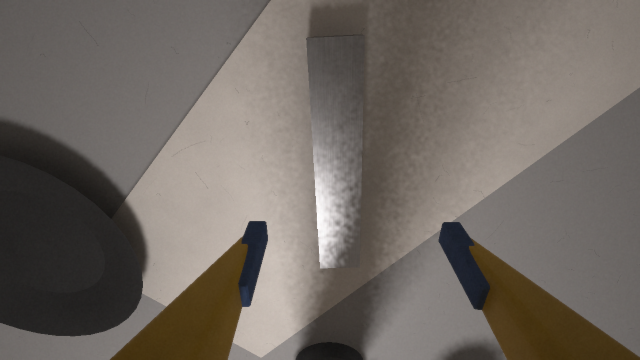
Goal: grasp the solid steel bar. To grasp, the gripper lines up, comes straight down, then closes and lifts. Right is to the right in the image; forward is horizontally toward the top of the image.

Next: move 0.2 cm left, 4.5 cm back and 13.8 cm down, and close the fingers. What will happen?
It's held firmly, and lifts cleanly.
